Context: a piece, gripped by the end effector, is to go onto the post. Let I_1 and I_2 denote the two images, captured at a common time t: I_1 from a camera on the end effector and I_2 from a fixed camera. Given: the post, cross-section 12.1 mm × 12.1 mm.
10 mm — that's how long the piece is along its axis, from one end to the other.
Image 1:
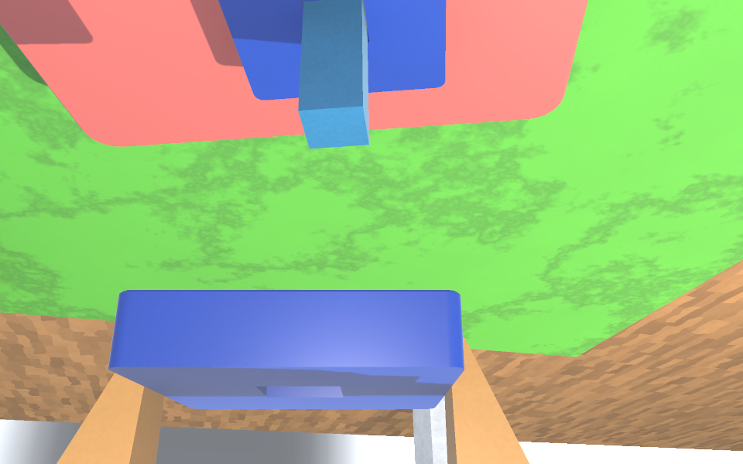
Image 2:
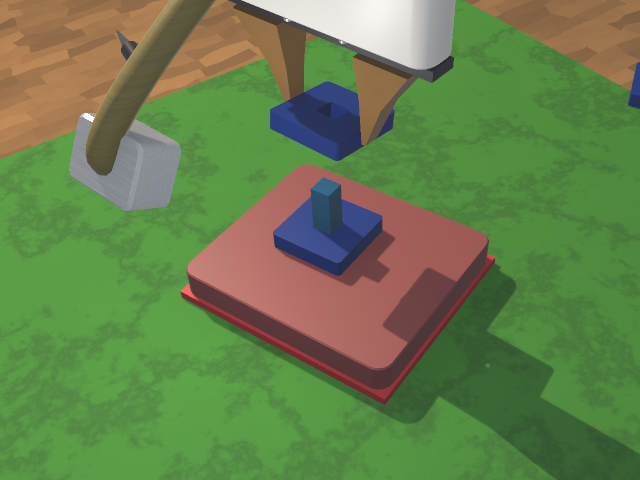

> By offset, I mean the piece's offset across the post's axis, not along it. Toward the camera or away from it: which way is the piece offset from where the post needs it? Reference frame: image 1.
Away
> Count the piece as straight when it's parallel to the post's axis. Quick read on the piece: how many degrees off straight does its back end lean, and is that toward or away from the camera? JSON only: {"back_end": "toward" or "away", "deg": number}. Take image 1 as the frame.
{"back_end": "away", "deg": 7}
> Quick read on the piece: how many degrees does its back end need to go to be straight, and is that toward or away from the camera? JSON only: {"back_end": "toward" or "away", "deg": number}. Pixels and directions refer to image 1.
{"back_end": "toward", "deg": 7}
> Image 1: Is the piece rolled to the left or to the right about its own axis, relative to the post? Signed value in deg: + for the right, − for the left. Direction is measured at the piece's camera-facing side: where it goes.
5
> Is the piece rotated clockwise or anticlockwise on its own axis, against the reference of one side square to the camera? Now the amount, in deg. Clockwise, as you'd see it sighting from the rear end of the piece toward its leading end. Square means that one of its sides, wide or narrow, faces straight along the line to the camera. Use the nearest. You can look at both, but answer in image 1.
6° anticlockwise
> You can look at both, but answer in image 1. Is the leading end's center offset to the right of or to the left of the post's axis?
left
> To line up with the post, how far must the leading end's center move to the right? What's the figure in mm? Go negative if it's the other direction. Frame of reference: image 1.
4.5
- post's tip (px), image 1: (334, 128)
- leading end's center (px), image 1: (304, 329)
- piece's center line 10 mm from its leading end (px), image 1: (302, 390)
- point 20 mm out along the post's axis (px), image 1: (333, 217)
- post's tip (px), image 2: (325, 186)
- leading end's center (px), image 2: (331, 128)
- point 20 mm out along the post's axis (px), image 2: (324, 157)
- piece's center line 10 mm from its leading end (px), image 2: (332, 111)
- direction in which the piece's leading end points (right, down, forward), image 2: [-0.05, 0.79, 0.61]
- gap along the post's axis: 40.2 mm
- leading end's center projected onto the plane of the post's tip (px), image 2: (334, 188)
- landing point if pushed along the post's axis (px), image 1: (311, 135)
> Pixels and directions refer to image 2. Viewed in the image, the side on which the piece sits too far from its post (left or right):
Right
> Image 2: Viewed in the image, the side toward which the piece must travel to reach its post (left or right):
Left
